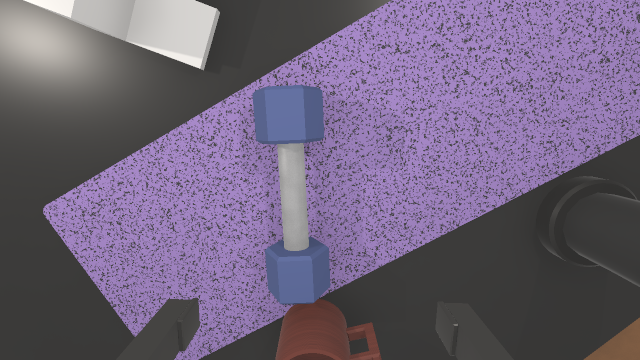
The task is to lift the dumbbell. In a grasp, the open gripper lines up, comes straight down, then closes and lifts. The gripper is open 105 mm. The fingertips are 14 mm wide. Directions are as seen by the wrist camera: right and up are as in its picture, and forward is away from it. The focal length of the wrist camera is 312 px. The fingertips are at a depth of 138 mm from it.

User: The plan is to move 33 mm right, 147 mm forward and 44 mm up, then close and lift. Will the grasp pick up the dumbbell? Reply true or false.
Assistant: false

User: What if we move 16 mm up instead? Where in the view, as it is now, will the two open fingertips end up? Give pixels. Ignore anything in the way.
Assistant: [199, 275] and [436, 278]

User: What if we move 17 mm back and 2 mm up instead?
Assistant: [182, 326] and [452, 329]

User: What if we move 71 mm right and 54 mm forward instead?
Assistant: [348, 274] and [519, 277]

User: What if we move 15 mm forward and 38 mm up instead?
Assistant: [211, 220] and [424, 223]
